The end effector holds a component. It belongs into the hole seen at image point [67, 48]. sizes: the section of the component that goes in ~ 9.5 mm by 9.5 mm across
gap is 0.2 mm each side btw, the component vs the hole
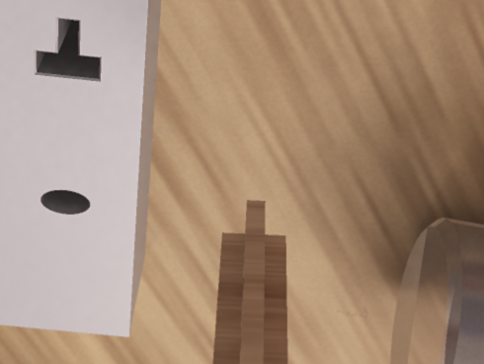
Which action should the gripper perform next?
Turn the component 3.2 degrees clockwise, as seen from its back end. Shift the component 33.2 mm left and 11.0 mm closer to the camera. Then slide it straight in.
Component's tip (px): (254, 225)
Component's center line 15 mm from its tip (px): (252, 292)
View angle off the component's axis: 36.8 degrees
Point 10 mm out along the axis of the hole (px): (55, 79)
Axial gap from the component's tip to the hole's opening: 20.7 mm
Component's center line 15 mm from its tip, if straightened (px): (250, 292)
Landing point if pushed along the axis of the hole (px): (258, 149)
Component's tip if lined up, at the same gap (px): (39, 117)
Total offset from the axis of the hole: 35.0 mm
